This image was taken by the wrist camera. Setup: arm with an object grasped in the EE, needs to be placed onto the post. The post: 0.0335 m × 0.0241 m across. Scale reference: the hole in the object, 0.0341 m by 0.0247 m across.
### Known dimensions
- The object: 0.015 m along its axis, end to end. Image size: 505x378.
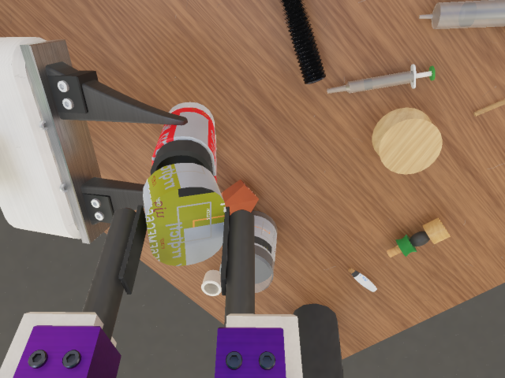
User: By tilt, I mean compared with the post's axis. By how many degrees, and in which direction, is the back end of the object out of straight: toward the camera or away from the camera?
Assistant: 7°, away from the camera

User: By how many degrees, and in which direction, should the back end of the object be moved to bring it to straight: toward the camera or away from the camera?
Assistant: 7°, toward the camera

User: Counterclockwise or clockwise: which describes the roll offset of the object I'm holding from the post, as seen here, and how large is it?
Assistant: Clockwise, 4°.

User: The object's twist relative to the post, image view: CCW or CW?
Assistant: CW

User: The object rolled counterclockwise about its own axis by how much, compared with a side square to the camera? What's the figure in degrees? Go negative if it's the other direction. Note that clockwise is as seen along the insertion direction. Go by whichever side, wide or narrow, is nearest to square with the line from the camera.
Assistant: -8

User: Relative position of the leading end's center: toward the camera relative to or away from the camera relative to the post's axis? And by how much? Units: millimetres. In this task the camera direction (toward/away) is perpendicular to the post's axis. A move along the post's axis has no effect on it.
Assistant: away, 0.3 mm

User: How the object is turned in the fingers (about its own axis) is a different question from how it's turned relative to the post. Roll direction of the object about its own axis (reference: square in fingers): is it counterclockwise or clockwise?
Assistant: clockwise

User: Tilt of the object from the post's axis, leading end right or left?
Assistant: left

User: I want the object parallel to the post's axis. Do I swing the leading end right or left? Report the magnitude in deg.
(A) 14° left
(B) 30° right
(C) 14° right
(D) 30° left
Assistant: C
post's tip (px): (183,189)
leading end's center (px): (181,203)
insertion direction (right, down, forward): [-0.10, -0.46, 0.88]
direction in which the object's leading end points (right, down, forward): [-0.31, -0.58, 0.75]
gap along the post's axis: 10.9 mm
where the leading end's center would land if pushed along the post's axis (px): (183,189)
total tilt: 16°
